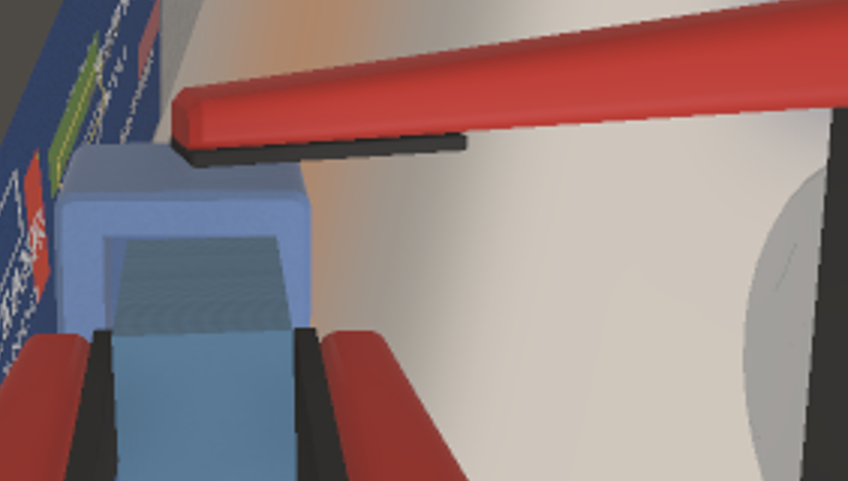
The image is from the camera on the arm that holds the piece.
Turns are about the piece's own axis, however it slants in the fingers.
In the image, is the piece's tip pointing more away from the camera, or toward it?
away
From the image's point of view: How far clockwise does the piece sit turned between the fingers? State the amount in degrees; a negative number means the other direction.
-2
